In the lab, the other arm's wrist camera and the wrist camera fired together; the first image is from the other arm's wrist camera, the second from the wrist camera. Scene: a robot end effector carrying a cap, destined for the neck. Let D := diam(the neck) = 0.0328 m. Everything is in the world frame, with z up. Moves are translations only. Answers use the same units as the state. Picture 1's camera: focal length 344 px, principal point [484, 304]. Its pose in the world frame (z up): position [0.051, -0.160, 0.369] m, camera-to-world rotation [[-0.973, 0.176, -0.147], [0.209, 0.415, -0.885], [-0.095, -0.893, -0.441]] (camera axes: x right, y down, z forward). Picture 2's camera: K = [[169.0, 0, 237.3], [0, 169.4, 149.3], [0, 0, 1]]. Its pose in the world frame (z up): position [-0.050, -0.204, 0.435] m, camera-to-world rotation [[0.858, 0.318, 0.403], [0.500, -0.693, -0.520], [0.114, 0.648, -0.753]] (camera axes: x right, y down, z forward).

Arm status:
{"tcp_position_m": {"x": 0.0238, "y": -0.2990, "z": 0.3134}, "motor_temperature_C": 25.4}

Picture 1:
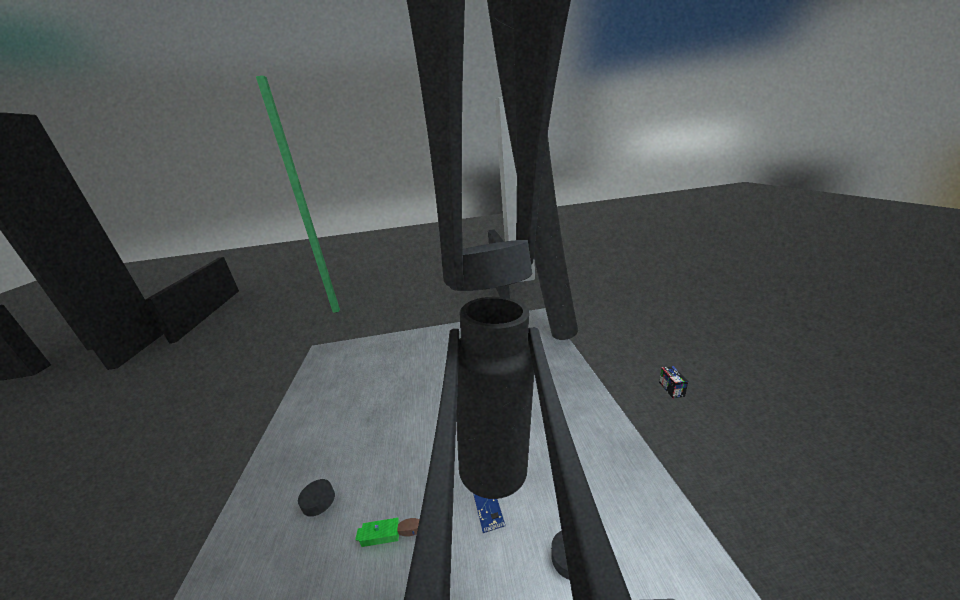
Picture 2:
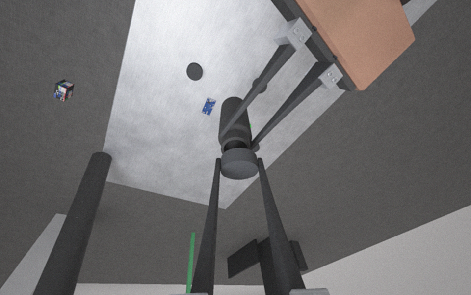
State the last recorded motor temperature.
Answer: 25.4 C
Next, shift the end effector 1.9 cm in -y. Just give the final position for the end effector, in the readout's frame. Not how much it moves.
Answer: {"x": 0.0238, "y": -0.3180, "z": 0.3134}
